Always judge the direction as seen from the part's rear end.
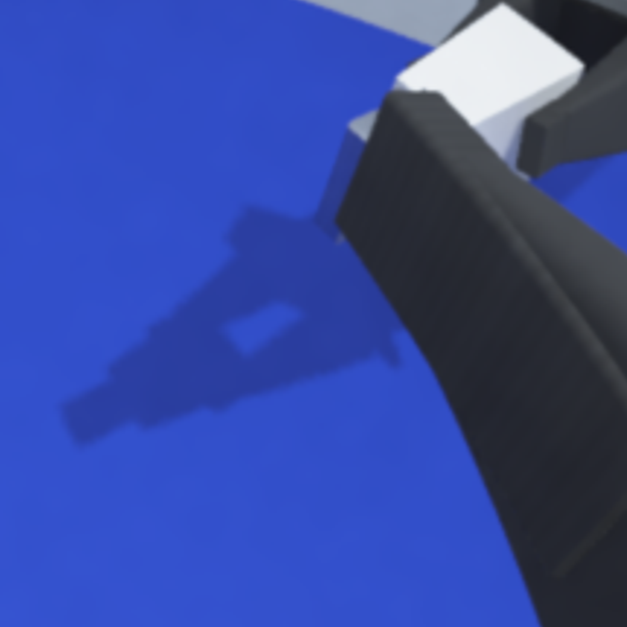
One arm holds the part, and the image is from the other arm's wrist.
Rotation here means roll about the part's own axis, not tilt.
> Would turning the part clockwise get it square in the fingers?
yes
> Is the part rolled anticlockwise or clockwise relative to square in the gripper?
anticlockwise
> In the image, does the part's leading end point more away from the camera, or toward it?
toward
